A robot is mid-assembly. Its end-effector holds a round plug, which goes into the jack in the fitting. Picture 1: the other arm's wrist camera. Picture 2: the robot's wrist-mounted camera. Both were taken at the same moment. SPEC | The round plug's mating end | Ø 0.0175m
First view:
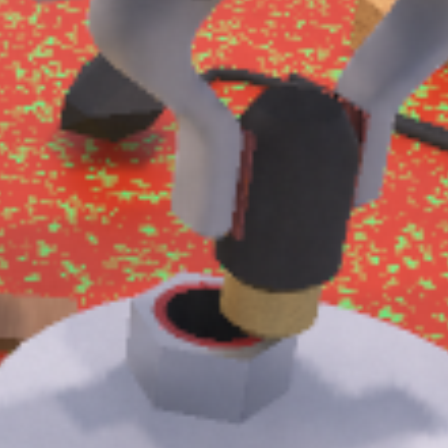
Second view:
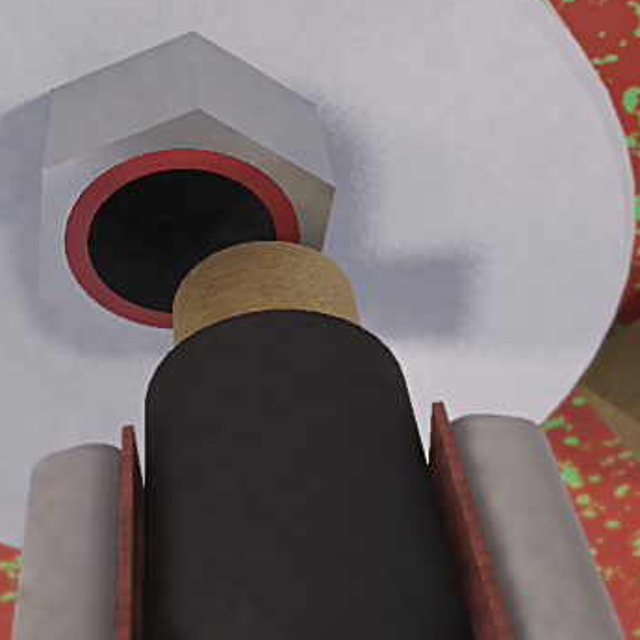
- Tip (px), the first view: (266, 321)
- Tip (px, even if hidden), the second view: (261, 291)
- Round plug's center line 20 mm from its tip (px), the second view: (282, 462)
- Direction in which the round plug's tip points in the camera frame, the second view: [-0.02, -0.53, 0.85]
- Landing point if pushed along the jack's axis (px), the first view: (266, 323)
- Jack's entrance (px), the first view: (214, 314)
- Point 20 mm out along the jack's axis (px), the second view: (188, 411)
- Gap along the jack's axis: 0.6 mm
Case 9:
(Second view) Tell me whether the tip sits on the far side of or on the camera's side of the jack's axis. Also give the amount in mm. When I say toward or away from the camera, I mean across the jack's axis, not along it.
6.3 mm to the far side
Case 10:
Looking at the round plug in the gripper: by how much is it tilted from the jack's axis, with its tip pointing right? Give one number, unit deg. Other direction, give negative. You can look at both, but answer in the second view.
0
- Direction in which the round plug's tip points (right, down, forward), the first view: [-0.02, 0.87, 0.49]
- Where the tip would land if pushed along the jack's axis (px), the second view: (260, 287)
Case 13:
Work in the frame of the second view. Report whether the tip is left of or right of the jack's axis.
Right
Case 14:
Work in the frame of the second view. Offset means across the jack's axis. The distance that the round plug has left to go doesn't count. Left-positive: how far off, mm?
-7.2 mm
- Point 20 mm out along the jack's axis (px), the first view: (226, 220)
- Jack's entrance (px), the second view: (182, 244)
